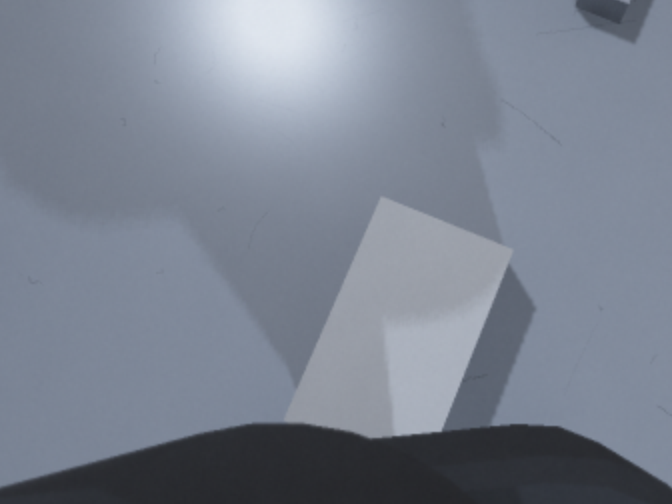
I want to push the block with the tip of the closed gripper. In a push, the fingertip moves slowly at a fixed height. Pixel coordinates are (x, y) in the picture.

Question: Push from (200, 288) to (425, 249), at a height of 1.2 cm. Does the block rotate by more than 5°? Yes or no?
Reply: Yes
